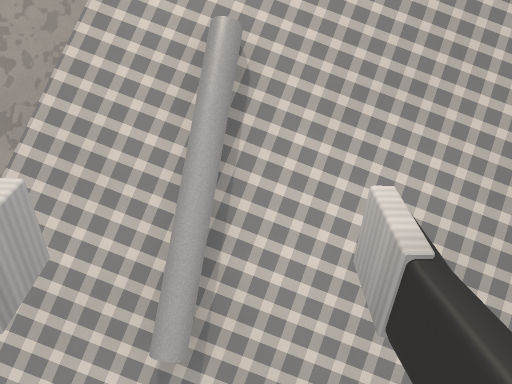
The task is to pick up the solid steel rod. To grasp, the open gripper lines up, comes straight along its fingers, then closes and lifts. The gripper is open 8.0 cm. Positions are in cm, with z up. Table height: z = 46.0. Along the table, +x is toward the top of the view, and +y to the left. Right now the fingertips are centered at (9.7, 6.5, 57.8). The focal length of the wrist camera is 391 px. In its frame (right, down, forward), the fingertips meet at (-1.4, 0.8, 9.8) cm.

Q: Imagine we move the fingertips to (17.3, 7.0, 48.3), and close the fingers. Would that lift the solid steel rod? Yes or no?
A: No
